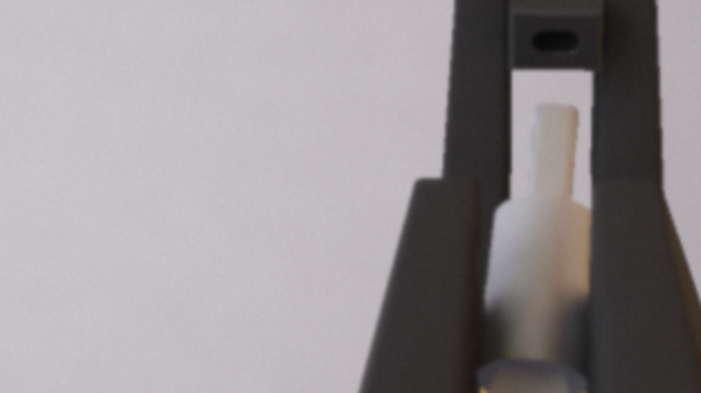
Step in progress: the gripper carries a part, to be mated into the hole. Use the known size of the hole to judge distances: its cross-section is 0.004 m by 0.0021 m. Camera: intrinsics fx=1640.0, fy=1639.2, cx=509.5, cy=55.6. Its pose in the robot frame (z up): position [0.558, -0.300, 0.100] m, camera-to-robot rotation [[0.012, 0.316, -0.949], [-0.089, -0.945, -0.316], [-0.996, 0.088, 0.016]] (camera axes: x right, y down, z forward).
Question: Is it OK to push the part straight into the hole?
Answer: No. Tilt the part's back end 4 deg to the right and 15 deg nearer to the camera, pivoting on its leading end. Shift the part 2.0 mm nearer to the camera. Then push it straight in.

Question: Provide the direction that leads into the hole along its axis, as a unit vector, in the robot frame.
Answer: [-0.98, 0.20, -0.05]

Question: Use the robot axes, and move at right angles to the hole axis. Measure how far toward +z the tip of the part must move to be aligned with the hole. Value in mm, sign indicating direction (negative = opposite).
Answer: -0.1

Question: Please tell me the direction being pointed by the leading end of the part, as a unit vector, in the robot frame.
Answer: [-0.89, 0.44, -0.14]
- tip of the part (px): (556, 110)
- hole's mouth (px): (555, 42)
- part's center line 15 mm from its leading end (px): (542, 259)
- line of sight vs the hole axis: 30 deg
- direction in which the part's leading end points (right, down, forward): [0.09, -0.71, 0.70]
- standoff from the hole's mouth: 7.5 mm
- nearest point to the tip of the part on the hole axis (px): (555, 89)
